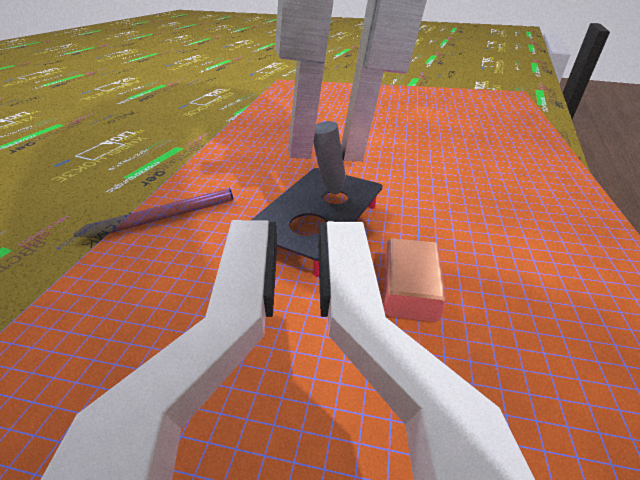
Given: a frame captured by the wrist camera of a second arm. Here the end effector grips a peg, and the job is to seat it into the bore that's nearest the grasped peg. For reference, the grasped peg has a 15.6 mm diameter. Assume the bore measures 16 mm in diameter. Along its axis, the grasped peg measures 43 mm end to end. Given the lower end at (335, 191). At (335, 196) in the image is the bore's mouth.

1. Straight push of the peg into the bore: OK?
No. Tilt the peg's back end 10° to the right and 3° further from the camera, pivoting on its lower end. Then push it straight in.
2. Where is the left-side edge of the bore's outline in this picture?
(323, 195)
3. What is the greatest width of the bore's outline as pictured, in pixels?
25
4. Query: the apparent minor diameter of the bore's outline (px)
13
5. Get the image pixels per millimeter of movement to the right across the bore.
1.5
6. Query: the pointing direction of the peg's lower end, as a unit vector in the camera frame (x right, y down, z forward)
[0.18, 0.74, 0.65]
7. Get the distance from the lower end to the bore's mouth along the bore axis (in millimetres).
3.7
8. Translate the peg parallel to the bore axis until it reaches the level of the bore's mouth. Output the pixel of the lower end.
(335, 196)
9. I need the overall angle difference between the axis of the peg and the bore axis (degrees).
10
